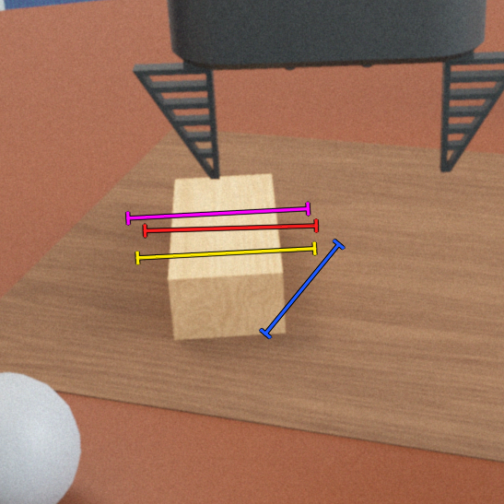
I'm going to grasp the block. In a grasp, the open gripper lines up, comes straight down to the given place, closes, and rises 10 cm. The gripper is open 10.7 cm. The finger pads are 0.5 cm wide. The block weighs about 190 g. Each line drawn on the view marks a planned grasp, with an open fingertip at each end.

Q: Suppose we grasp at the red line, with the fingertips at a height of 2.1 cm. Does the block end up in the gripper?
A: Yes
